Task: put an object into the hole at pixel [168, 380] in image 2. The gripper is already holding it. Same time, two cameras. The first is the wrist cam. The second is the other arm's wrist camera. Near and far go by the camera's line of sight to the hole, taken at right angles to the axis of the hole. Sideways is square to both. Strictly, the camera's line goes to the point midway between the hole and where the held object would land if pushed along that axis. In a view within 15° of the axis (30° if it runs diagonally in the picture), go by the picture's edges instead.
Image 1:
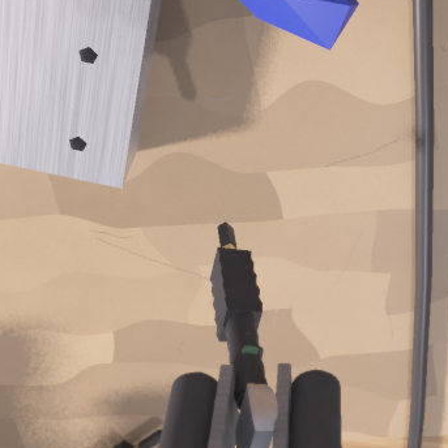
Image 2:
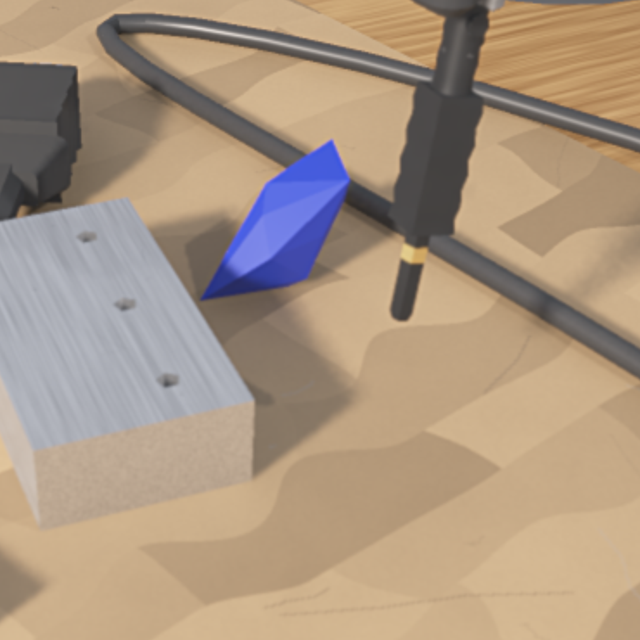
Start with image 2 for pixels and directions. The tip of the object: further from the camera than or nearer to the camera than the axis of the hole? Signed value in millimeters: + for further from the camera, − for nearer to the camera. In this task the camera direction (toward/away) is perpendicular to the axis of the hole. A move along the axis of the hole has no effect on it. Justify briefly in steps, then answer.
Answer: Image 2: tip at [399, 318], hole at [168, 380]
Image 1: tip at [224, 226], hole at [77, 144]
Let g be the gap along the axis, d the offset away from image 2's camera, and s the offset to the right in image 2
s ≈ 33.1 mm
In image 2 it looks 8.3 mm out along the axis: 0.79 g + 0.6 d - 0.06 s = 8.3
In image 1 it looks 2.1 mm out along the axis: 0.57 g - 0.82 d + 0.09 s = 2.1
Solving: g = 8.0 mm, d = 6.6 mm
Answer: 6.6
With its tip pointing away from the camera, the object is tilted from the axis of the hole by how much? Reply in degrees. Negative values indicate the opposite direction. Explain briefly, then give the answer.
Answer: If it were straight, the object would be seen about 55° from end-on
It's seen about 66° from end-on
Its back end leans 66 - 55 = 11° further from the camera, so its tip points nearer to the camera
Answer: -11
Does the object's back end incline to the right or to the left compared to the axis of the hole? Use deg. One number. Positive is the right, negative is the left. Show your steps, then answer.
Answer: Tip at [399, 318]
30 mm back along its center line: [445, 111]
If it were straight, that would be at [423, 126]
The difference has a component of 24.7 px to the right
At about 7.69 px/mm, that's 24.7 / 7.69 = 3.2 mm
Its back end leans asin(3.2 / 30) = 6° that way, so its tip points to the left
Answer: 6
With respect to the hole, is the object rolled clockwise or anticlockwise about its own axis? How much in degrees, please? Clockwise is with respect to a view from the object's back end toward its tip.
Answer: clockwise, 1°
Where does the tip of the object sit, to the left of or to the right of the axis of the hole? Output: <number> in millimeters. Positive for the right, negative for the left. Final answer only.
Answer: 33.1
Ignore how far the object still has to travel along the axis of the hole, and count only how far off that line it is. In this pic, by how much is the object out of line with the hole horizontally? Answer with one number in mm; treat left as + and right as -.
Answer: -33.1 mm
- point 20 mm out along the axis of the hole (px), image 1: [48, 198]
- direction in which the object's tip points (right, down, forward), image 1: [-0.22, -0.44, 0.87]
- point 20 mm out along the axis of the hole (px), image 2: [167, 263]
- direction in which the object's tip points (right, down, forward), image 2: [-0.11, 0.80, 0.59]
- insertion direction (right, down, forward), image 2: [0.02, 0.69, 0.72]
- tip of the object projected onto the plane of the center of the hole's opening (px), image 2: [394, 362]
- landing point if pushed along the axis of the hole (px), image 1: [228, 205]
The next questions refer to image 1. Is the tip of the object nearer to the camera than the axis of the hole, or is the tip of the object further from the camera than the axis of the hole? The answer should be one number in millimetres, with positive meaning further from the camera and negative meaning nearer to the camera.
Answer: 3.1
